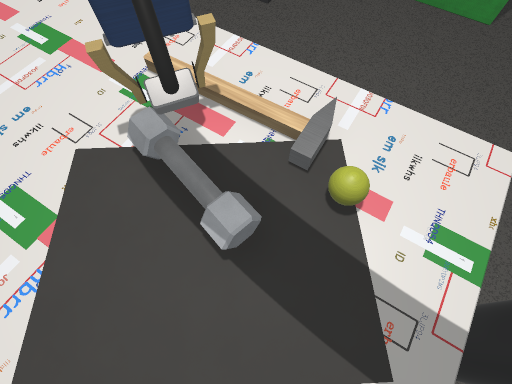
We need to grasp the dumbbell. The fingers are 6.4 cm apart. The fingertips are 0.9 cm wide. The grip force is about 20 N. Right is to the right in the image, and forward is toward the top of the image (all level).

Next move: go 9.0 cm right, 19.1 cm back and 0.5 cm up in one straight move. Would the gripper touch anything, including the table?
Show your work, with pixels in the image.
Path of the gripper's tip: (172, 92) to (241, 242)
Height above the table: 2.4 cm to 2.9 cm
After 2.5 cm, a finger hits the dumbbell at (152, 115).
Answer: Yes
